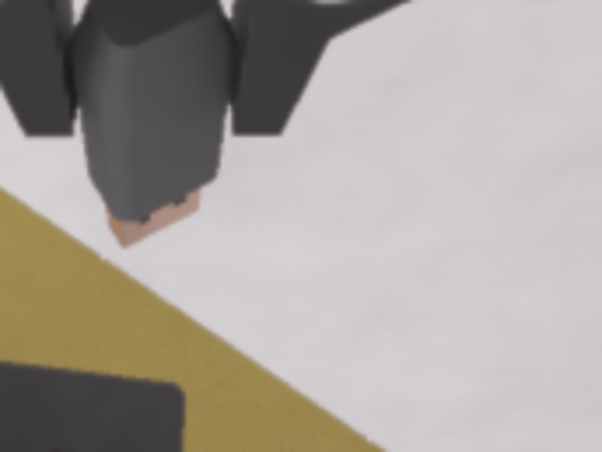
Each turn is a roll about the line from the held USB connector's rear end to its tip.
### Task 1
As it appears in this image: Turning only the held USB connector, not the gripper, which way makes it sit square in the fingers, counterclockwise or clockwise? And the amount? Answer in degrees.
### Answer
Clockwise, 29°

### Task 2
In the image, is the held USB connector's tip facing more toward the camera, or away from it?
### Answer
Away
